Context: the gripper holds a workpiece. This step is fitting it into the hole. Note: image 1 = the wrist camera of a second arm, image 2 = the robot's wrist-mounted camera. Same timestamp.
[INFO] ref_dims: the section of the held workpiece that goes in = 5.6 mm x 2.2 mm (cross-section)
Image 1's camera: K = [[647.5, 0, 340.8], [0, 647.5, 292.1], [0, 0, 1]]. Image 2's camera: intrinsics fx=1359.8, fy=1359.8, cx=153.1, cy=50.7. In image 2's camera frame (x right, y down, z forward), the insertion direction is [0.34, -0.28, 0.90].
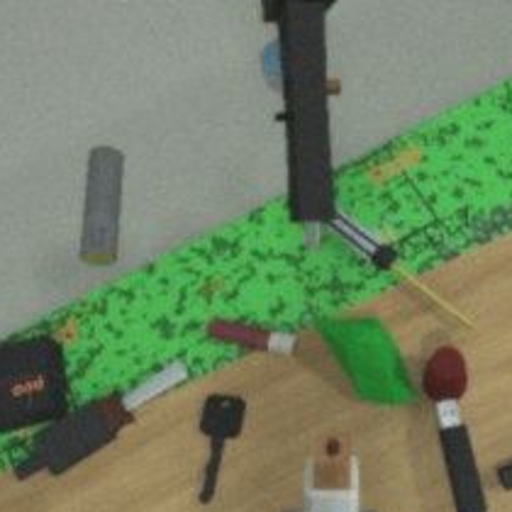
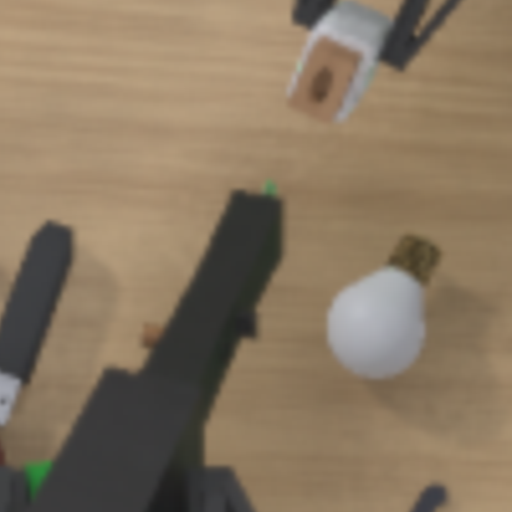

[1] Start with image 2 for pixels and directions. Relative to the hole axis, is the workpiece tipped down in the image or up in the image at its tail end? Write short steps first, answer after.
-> Tip at [271, 197]
30 mm back along its center line: [192, 359]
If it were straight, that would be at [194, 303]
The difference has a component of 60.4 px down in the image
At about 8.45 px/mm, that's 60.4 / 8.45 = 7.1 mm
Its tail end leans asin(7.1 / 30) = 14° that way, so its tip points up in the image
Answer: down
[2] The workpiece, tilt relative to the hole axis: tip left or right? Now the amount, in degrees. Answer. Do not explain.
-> 1° right
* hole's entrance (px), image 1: [332, 447]
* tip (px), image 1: [313, 251]
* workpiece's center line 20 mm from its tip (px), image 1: [307, 135]
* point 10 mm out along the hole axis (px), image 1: [332, 401]
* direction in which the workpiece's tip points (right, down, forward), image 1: [0.05, 0.99, 0.10]
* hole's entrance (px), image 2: [320, 85]
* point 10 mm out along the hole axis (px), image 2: [304, 106]
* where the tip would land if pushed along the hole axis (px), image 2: [340, 100]
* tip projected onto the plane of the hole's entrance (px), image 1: [313, 444]
